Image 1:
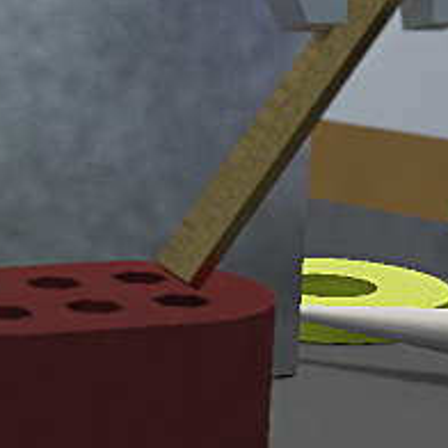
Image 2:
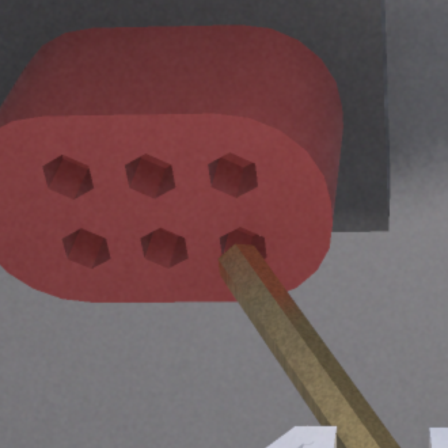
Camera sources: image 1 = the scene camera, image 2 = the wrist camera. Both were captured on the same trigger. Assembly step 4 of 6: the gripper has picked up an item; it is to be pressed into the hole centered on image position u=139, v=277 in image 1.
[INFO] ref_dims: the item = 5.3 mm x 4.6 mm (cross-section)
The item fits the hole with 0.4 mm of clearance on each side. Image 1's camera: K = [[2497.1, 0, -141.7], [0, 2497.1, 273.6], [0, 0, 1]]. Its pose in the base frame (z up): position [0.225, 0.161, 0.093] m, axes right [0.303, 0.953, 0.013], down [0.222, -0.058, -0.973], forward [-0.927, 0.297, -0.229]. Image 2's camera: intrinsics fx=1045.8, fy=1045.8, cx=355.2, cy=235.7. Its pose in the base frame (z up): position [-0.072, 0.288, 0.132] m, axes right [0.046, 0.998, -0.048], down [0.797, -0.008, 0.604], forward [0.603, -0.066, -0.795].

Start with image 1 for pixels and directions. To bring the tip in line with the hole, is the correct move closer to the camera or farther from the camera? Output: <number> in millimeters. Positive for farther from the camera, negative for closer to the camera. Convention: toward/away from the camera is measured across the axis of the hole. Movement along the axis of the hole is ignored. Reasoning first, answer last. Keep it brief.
Image 1: tip at (176, 276), hole at (139, 277)
Image 2: tip at (235, 258), hole at (233, 175)
Let g be the gap along the axis, d the offset away from image 1's camera, and s the offset to the right in image 1
s ≈ 3.7 mm
In image 1 it looks 0.2 mm out along the axis: 0.97 g + 0.23 d = 0.2
In image 2 it looks 9.4 mm out along the axis: 0.58 g - 0.81 d + 0.09 s = 9.4
Solving: g = 2.4 mm, d = -9.4 mm
Answer: 9.4

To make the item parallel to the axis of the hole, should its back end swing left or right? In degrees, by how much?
32 degrees left

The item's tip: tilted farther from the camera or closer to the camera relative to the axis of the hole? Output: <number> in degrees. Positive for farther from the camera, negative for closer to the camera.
-8

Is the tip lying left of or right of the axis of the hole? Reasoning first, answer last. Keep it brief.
Tip at (176, 276), hole at (139, 277)
Gap along the axis ≈ 2.4 mm
Pushed straight in, it lands at (175, 300)
Its miss has a component of 36.9 px right
Scale that way ≈ 9.88 px/mm
Offset = 36.9 / 9.88 = 3.7 mm
Answer: Right

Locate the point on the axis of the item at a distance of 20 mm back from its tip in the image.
(293, 110)

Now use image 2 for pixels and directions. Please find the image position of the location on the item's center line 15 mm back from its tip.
(294, 343)

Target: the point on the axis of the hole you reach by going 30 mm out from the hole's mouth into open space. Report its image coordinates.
(186, 360)

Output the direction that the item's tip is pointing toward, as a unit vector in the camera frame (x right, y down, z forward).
[-0.50, -0.60, 0.63]

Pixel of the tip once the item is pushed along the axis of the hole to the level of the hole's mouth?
(238, 246)

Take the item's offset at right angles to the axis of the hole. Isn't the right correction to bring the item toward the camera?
Yes

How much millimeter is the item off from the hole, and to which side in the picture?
2.5 mm to the right
